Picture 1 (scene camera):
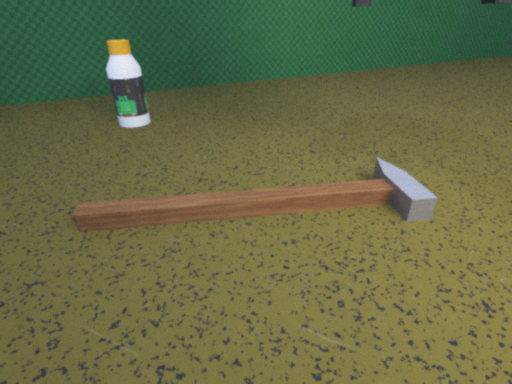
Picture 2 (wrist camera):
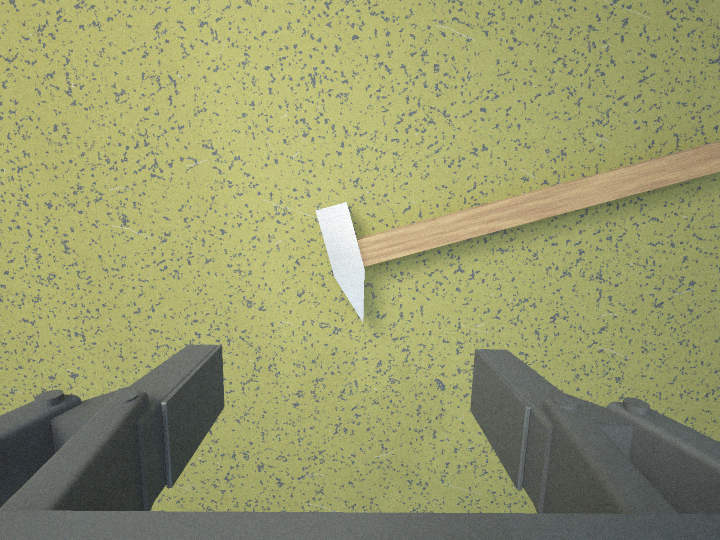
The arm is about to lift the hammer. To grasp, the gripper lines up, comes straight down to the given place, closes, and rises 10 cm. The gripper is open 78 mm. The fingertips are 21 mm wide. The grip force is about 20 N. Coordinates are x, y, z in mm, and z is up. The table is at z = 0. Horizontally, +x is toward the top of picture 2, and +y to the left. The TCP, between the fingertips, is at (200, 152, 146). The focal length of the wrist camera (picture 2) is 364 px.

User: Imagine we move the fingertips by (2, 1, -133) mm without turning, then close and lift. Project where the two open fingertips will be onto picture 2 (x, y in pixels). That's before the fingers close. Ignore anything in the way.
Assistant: (291, 284) and (407, 286)

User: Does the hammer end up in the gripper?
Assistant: Yes.

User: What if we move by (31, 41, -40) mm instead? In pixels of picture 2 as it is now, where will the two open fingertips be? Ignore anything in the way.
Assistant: (151, 261) and (344, 266)

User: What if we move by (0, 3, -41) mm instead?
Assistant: (249, 332) and (433, 335)

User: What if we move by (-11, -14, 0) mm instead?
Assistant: (269, 409) and (513, 412)

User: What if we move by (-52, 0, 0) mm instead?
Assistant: (233, 522) and (464, 523)

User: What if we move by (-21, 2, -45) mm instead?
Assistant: (258, 375) and (433, 378)

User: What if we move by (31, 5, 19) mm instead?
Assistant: (167, 291) and (482, 298)
